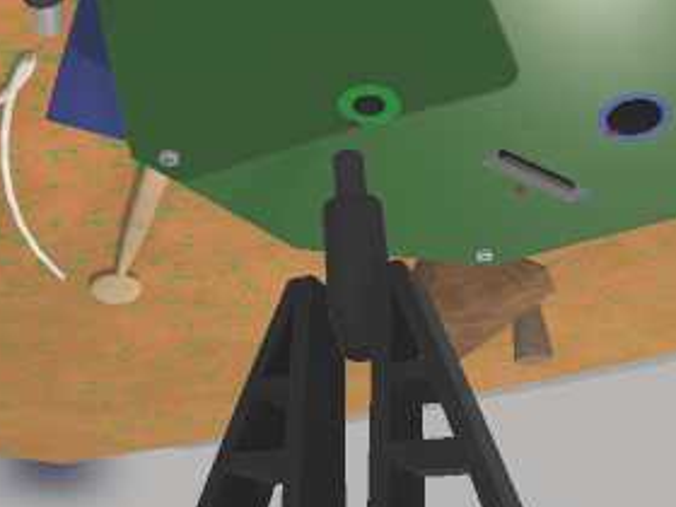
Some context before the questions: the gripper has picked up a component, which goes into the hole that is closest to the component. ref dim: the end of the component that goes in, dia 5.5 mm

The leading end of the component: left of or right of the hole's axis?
Left
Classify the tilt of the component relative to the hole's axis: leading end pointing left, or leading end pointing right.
Left
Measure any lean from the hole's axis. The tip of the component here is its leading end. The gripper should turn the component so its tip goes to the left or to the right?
So the tip goes to the right.
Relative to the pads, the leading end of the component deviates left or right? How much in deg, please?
Left, 6°
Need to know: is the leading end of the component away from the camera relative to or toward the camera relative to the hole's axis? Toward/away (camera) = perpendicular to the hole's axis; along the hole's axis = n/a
Away
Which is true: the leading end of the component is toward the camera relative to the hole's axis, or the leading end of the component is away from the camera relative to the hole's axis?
Away
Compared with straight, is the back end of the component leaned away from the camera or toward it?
Toward the camera
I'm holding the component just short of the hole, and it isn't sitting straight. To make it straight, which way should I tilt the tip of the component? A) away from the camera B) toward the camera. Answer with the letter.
B
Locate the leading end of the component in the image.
(347, 155)
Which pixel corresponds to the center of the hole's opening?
(369, 105)
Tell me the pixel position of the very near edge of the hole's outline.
(369, 94)
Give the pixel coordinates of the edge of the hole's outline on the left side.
(352, 104)
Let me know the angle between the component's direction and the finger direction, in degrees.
6°
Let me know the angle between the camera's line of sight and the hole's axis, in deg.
50°
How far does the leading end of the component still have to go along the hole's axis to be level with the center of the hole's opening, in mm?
9.9 mm
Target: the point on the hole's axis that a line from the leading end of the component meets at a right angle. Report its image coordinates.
(368, 150)
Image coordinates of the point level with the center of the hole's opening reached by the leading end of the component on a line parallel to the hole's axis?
(349, 110)
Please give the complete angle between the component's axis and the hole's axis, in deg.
6°
